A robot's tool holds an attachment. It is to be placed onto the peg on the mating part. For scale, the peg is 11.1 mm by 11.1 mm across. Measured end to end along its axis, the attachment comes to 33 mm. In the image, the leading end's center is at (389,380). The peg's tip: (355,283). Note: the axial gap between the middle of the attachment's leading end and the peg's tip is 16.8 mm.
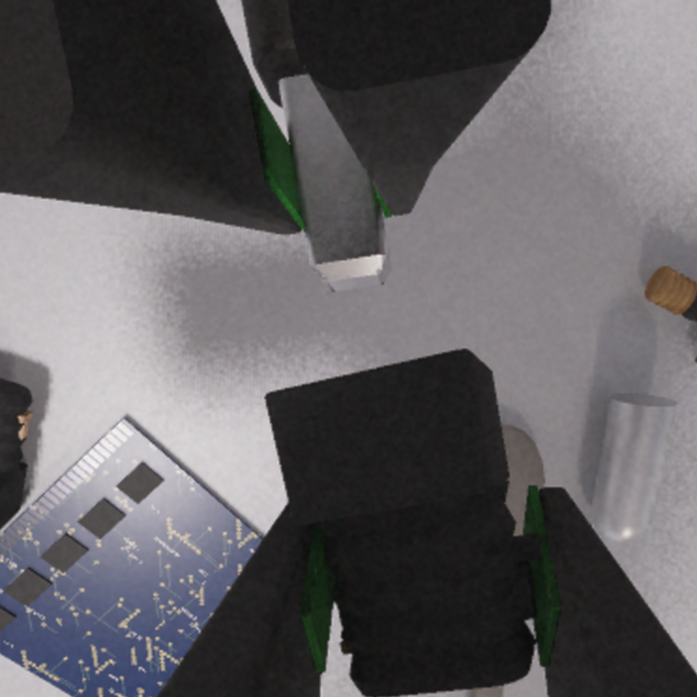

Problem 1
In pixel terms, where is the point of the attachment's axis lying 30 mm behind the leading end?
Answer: (441,648)

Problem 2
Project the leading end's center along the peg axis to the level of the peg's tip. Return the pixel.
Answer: (361,205)

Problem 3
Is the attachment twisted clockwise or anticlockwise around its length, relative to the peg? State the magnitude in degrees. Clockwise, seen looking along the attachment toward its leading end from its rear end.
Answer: anticlockwise, 11.2°

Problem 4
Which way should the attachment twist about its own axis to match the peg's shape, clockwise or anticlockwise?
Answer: clockwise

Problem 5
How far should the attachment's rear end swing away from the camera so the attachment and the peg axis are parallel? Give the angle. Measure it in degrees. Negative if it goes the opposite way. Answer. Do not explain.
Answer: +3.5

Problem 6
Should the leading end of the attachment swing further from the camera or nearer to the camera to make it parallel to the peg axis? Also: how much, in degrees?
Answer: nearer, 3.5°

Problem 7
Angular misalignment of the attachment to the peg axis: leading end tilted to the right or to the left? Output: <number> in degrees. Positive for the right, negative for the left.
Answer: -2.1

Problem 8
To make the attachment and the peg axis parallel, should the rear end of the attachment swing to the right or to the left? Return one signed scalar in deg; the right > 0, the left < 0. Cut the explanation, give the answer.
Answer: -2.1

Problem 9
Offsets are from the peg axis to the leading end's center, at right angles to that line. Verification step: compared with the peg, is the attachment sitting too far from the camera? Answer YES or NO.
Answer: NO

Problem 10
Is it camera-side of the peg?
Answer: Yes.

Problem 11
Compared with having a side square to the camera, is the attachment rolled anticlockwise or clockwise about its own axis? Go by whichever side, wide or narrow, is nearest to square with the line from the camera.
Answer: anticlockwise

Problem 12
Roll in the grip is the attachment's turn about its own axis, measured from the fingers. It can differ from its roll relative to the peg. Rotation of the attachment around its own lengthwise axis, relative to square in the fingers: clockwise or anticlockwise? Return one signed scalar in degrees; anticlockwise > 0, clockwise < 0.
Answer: +11.6
